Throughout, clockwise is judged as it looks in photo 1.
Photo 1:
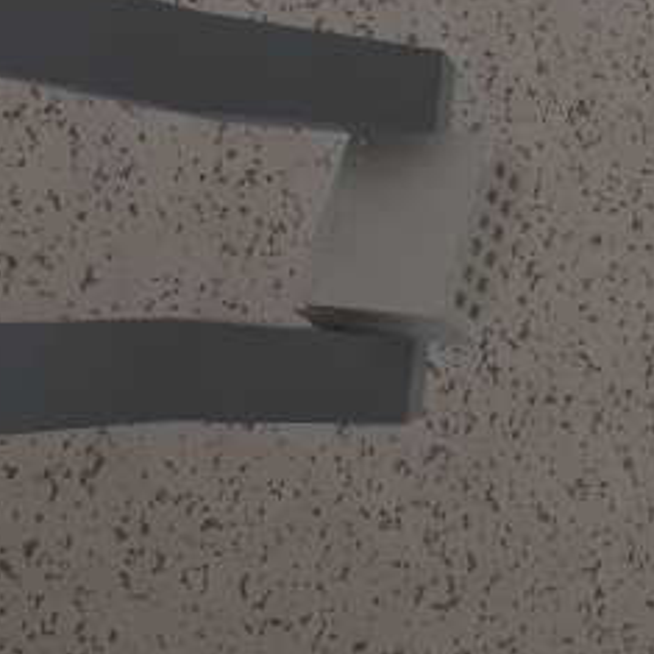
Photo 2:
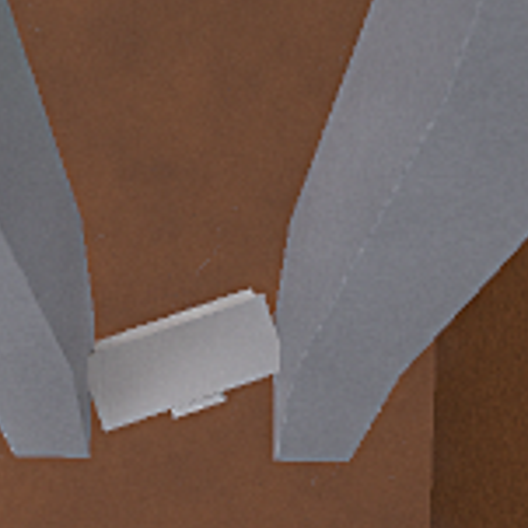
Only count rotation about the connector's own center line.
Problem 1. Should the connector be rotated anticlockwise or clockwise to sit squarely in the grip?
Anticlockwise

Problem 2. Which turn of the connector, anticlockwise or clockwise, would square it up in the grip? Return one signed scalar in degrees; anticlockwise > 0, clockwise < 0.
20

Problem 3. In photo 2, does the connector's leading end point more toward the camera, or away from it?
Away

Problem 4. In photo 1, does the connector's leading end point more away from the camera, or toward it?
Toward
